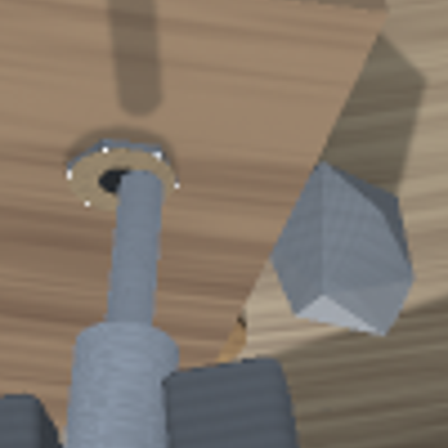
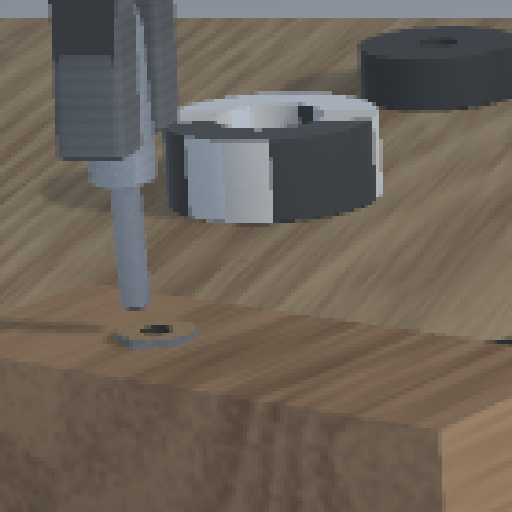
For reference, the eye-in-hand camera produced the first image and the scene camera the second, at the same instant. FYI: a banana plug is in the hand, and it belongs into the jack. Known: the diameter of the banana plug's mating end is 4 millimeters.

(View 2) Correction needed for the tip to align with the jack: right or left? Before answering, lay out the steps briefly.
Tip at x=136, y=306, jack at x=156, y=330
Gap along the axis ≈ 2.4 mm
Pushed straight in, it lands at x=137, y=324
Its miss has a component of 18.0 px left
Scale that way ≈ 7.69 px/mm
Offset = 18.0 / 7.69 = 2.3 mm
Answer: right
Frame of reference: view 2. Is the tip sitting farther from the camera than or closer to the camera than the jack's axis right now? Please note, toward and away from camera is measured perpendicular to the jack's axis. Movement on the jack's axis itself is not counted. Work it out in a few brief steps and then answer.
View 2: tip at x=136, y=306, jack at x=156, y=330
View 1: tip at x=142, y=178, jack at x=121, y=181
Let g be the gap along the axis, d the offset away from view 2's camera, and s the offset to the right in view 2
s ≈ -2.3 mm
In view 2 it looks 3.2 mm out along the axis: 0.96 g + 0.27 d = 3.2
In view 1 it looks 1.9 mm across the axis (right is positive): 0.88 d + 0.47 s = 1.9
Solving: g = 2.4 mm, d = 3.4 mm
Answer: farther
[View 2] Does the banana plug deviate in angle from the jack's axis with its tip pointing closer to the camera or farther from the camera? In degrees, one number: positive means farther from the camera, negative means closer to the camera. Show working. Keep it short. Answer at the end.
If it were straight, the banana plug would be seen about 75° from end-on
It's seen about 70° from end-on
Its back end leans 75 - 70 = 5° closer to the camera, so its tip points farther from the camera
Answer: 5
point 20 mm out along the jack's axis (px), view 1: x=124, y=363
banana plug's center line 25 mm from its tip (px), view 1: x=120, y=420
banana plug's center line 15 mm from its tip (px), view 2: x=125, y=198
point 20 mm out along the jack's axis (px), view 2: x=146, y=181
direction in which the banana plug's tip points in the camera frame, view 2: [0.10, 0.96, 0.27]
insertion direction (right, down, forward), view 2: [0.07, 0.98, 0.19]
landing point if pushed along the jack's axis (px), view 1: x=142, y=157
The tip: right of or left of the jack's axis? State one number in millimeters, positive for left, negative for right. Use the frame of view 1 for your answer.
-1.9
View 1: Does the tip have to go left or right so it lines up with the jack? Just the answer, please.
left
